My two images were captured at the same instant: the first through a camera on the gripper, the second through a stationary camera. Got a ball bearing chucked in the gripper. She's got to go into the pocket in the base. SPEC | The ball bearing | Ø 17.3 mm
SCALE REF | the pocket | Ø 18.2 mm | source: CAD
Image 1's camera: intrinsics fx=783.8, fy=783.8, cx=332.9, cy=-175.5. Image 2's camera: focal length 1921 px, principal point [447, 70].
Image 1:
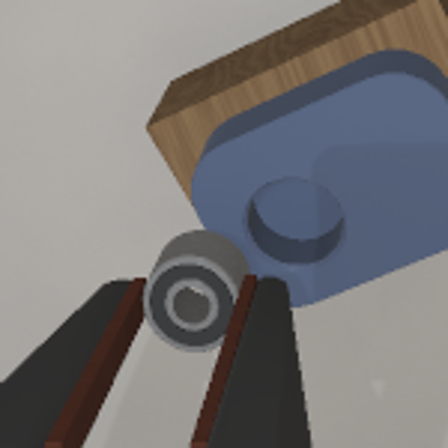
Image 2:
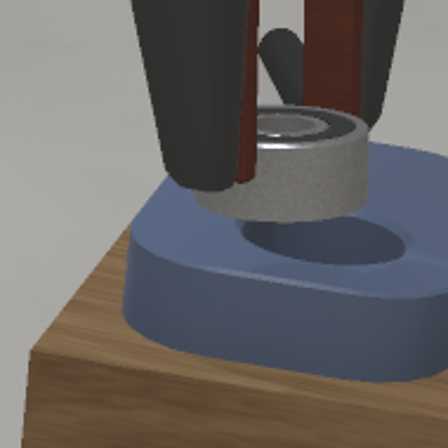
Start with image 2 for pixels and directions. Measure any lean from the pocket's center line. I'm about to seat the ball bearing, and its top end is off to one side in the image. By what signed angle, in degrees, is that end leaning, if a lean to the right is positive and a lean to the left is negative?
-6°

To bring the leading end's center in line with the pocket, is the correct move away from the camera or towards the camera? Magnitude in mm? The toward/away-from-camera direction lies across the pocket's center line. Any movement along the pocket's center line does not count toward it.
Away, 15.3 mm

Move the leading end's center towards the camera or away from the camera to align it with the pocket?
Away

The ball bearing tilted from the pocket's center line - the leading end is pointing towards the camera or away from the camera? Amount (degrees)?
Towards, 3°
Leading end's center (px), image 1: [203, 276]
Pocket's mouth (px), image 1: [294, 225]
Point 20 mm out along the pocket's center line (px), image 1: [279, 309]
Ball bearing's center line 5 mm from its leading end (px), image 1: [195, 295]
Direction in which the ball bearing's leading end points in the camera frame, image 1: [0.10, -0.08, 0.99]
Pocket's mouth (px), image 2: [324, 232]
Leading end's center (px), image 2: [281, 197]
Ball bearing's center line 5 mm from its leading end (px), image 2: [282, 149]
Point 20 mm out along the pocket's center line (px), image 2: [347, 56]
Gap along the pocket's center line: 8.5 mm
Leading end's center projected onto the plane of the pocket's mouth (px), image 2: [271, 276]
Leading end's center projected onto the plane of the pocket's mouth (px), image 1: [214, 242]
